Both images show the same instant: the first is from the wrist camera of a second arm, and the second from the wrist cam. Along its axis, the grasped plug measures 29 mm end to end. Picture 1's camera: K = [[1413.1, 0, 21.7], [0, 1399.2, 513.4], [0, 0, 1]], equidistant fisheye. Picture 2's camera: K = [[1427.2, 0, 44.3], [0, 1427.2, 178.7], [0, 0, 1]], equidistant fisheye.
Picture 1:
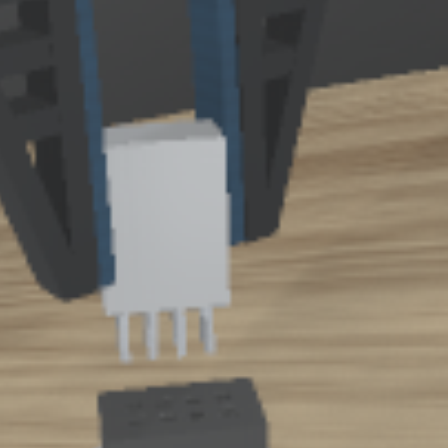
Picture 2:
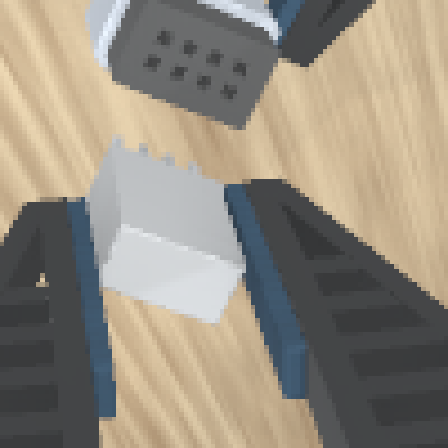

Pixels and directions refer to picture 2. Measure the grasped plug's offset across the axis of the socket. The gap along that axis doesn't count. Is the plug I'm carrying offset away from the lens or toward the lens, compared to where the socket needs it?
It's offset away from the lens.
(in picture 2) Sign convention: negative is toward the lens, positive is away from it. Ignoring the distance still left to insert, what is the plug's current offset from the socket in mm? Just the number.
11
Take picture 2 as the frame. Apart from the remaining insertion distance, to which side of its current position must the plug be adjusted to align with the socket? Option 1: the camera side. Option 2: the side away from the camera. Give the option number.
1
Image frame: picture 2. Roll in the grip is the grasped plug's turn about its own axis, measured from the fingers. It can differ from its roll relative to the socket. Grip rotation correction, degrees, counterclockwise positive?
+26°
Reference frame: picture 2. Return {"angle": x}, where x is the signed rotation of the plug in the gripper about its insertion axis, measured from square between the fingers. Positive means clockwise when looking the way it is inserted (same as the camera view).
{"angle": 26}
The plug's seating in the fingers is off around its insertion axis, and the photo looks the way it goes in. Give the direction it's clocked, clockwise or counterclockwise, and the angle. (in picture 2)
clockwise, 26°
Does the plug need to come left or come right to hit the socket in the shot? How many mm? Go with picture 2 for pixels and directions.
Right, 10 mm
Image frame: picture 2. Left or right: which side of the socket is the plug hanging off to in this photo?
left
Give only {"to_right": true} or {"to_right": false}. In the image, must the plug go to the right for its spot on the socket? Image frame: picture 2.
{"to_right": true}
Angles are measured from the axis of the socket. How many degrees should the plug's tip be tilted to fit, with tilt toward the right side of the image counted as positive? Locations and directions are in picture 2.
-2°
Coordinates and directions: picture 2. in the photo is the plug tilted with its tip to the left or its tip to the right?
right
